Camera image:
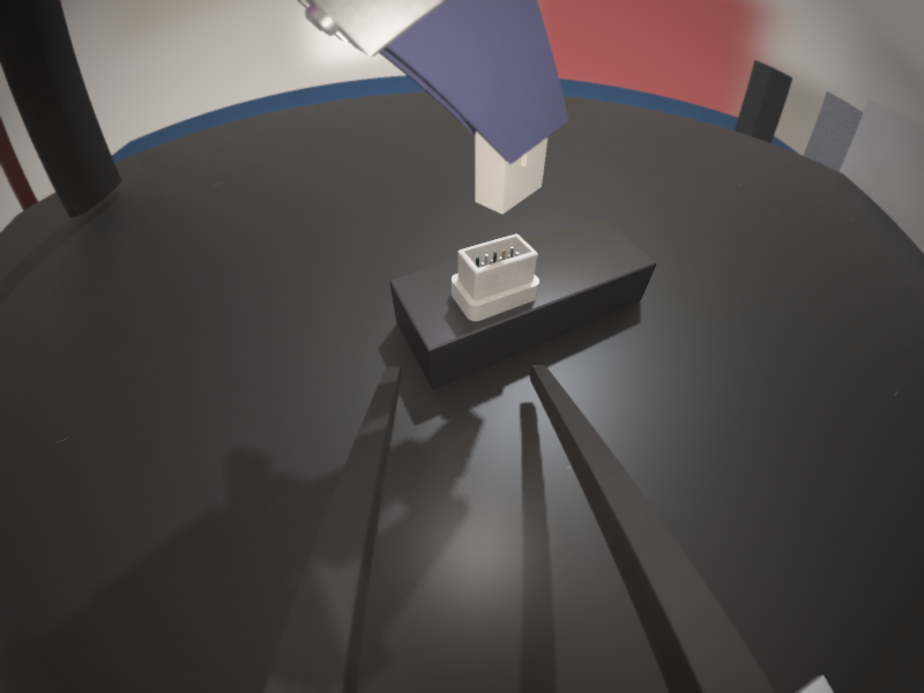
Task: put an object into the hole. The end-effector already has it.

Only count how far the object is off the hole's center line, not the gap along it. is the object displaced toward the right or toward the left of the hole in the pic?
toward the right
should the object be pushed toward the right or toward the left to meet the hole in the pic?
toward the left
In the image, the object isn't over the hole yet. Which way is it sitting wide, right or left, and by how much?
Right, 1.8 mm
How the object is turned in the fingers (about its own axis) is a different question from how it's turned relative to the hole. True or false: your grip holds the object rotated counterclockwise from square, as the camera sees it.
True
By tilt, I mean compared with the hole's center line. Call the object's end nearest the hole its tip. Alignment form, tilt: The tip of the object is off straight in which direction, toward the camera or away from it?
The tip is off straight by 4° away from the camera.
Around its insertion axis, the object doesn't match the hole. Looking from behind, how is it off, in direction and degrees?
Counter-clockwise by 22°
